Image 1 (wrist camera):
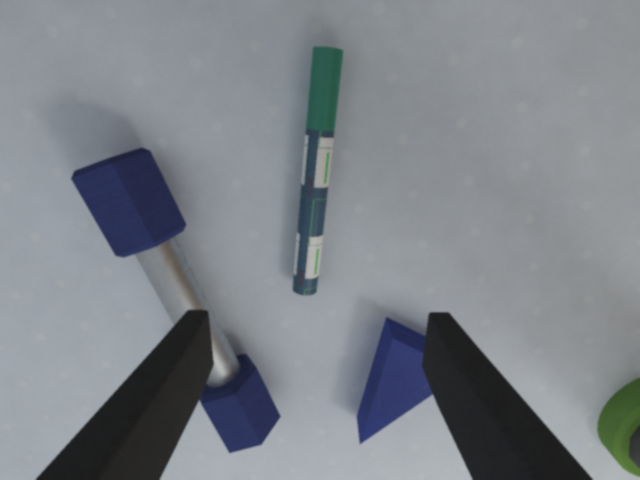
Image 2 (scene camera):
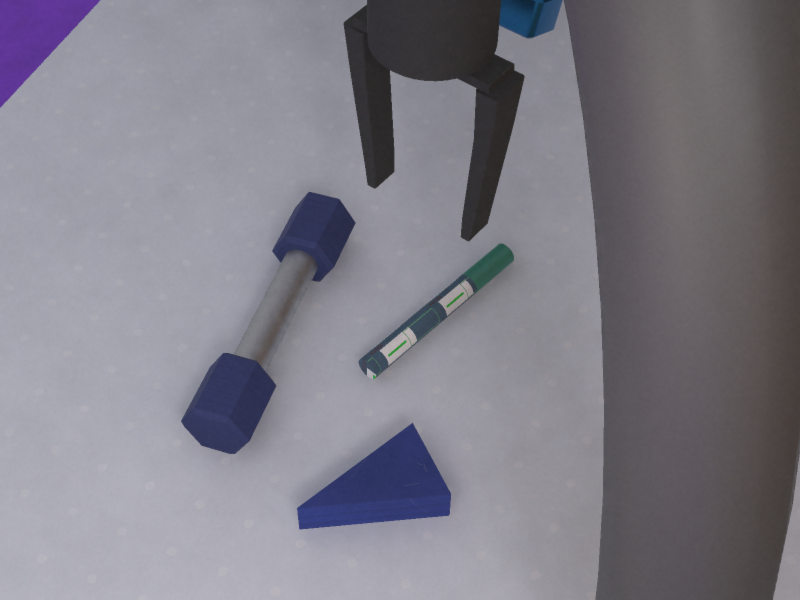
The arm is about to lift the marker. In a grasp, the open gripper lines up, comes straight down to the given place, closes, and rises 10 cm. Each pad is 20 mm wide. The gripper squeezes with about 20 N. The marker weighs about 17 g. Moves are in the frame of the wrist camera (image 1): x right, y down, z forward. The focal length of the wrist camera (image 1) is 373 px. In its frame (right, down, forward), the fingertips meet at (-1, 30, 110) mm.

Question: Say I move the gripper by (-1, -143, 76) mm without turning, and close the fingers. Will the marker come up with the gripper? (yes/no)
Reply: no

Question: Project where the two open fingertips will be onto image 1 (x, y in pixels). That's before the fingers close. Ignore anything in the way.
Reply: (254, 11) and (380, 12)
